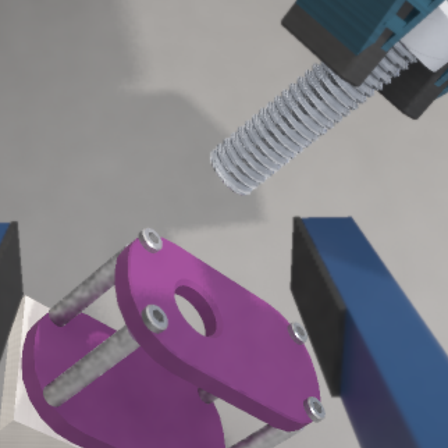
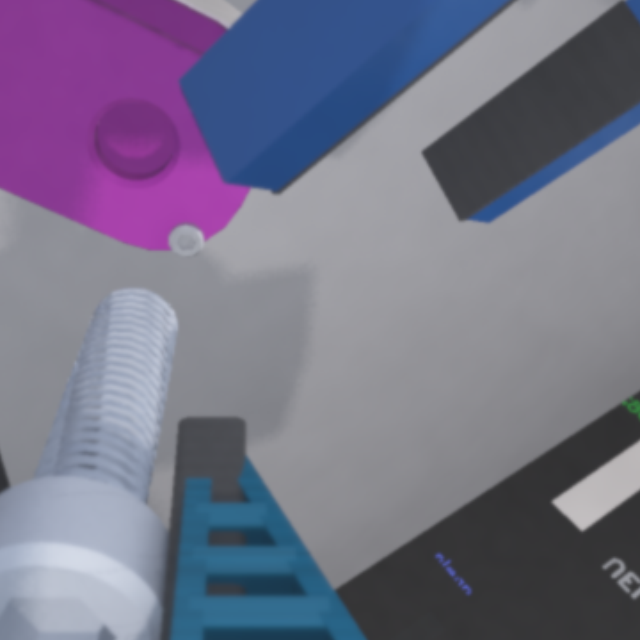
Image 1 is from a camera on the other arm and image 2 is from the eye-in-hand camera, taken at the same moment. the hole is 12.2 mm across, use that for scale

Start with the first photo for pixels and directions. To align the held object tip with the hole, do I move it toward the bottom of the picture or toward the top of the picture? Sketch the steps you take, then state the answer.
Tip at x=228, y=173, hole at x=199, y=308
Gap along the axis ≈ 20.8 mm
Pushed straight in, it lands at x=159, y=230
Its miss has a component of 85.3 px toward the top of the picture
Scale that way ≈ 4.76 px/mm
Offset = 85.3 / 4.76 = 17.9 mm
So: Down

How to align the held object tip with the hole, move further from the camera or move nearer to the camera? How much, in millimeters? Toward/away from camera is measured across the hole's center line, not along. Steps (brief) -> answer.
The first photo: tip at x=228, y=173, hole at x=199, y=308
The second photo: tip at x=135, y=323, hole at x=133, y=144
Let g be the gap along the axis, d the offset away from the first photo's camera, and s the offset downward in the first photo
s ≈ -17.9 mm
In the first photo it looks 21.0 mm out along the axis: 0.87 g + 0.49 d + 0.03 s = 21.0
In the second photo it looks 9.6 mm across the axis (right is positive): -0.62 d - 0.78 s = 9.6
Solving: g = 20.8 mm, d = 7.0 mm
So: Nearer, 7.0 mm
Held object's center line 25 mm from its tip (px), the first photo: x=324, y=95
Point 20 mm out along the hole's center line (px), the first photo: x=270, y=255
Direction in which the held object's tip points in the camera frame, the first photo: [-0.69, 0.56, 0.46]
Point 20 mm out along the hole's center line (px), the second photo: x=113, y=191
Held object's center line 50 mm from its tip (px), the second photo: x=58, y=614
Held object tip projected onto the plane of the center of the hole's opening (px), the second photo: x=151, y=259
